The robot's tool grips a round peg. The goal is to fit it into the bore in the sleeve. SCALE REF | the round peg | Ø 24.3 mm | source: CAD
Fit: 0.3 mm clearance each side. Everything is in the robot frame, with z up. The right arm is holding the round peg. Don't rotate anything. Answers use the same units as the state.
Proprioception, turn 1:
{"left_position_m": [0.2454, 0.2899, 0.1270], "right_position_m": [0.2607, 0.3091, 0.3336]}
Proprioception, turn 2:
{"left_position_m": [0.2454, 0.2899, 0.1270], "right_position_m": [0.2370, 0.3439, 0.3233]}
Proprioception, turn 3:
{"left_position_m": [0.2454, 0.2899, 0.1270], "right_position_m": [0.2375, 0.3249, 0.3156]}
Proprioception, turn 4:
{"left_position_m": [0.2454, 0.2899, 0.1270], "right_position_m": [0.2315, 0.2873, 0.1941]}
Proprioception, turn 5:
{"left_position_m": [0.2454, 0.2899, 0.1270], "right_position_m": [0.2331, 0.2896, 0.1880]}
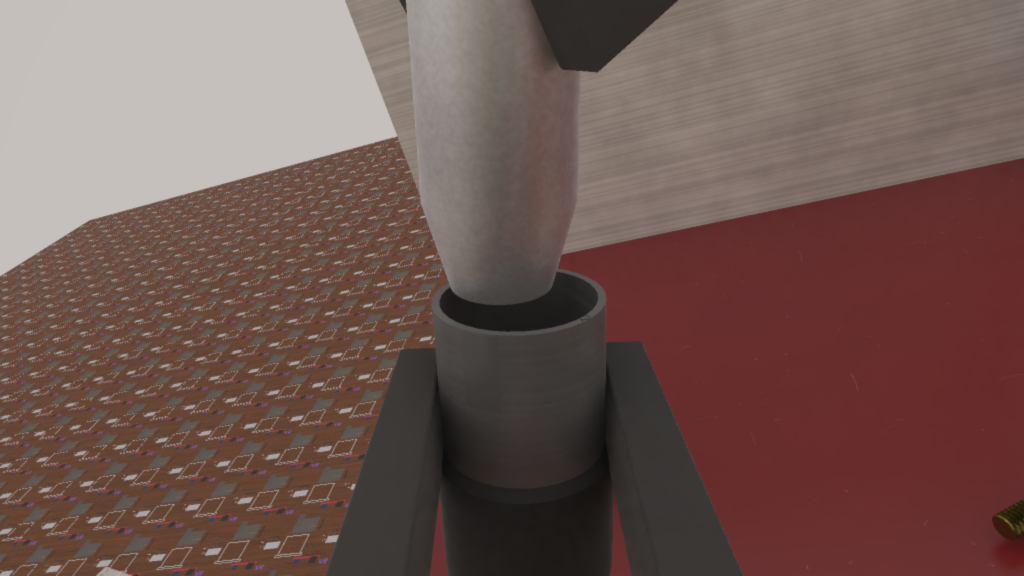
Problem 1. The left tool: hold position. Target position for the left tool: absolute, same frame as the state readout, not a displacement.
[0.2454, 0.2899, 0.1270]
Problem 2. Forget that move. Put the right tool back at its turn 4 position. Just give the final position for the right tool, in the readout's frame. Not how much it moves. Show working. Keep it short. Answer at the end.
Now at [0.2331, 0.2896, 0.1880]
Move by [-0.0016, -0.0023, 0.0061]
x: 0.2331 - 0.0016 = 0.2315
y: 0.2896 - 0.0023 = 0.2873
z: 0.1880 + 0.0061 = 0.1941
=> [0.2315, 0.2873, 0.1941]
